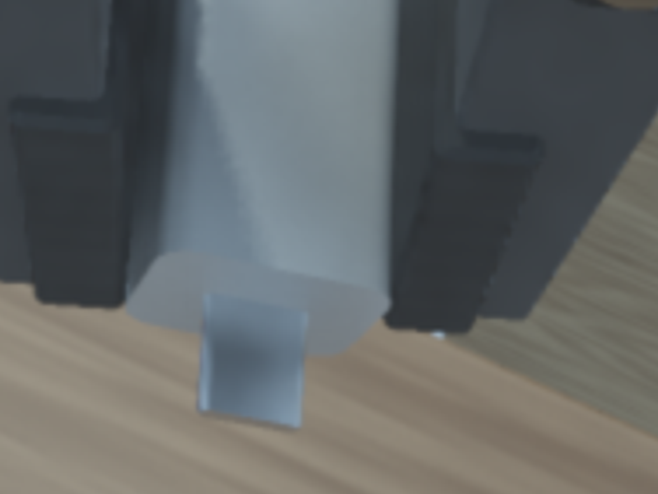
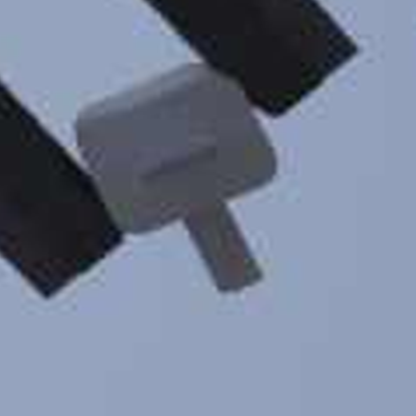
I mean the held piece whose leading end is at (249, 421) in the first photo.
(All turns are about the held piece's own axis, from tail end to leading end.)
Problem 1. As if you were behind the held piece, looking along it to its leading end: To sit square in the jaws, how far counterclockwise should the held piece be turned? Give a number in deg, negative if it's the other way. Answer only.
-16
